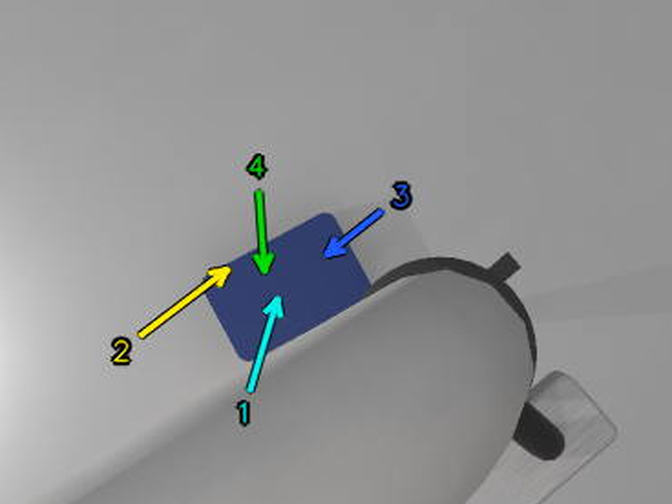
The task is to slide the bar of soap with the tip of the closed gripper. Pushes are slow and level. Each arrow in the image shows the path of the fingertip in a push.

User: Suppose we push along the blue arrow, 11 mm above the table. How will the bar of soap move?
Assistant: It slides along with almost no turn.
